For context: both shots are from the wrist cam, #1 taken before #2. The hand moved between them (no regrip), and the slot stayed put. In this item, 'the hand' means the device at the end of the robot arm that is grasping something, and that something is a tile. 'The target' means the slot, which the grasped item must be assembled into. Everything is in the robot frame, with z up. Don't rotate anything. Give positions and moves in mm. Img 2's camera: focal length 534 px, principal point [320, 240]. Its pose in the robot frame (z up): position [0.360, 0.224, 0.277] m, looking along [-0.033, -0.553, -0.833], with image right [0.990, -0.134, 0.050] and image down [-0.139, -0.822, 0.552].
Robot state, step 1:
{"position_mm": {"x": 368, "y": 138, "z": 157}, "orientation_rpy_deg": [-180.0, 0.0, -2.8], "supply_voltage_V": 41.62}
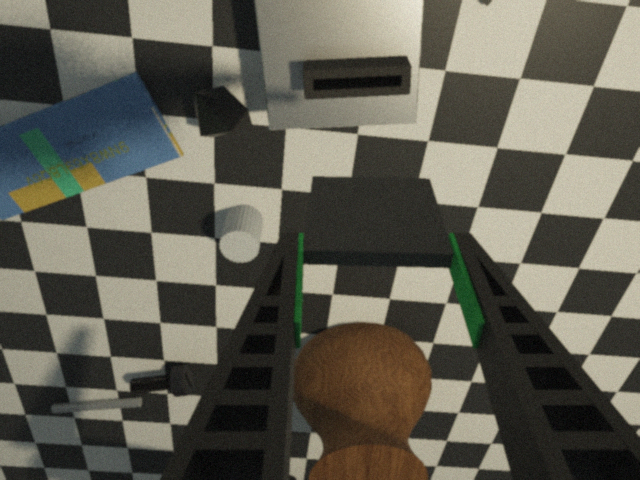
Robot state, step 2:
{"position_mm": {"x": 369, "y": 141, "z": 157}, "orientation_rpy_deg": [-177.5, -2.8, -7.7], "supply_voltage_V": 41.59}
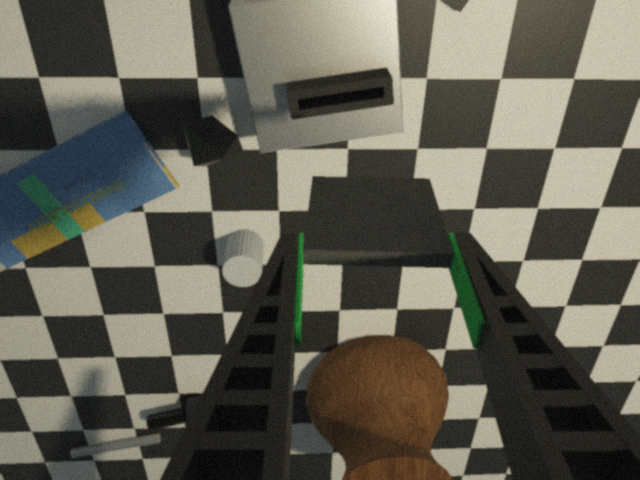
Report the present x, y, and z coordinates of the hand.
{"x": 369, "y": 141, "z": 157}
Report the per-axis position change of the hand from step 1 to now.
{"x": 1, "y": 3, "z": 0}
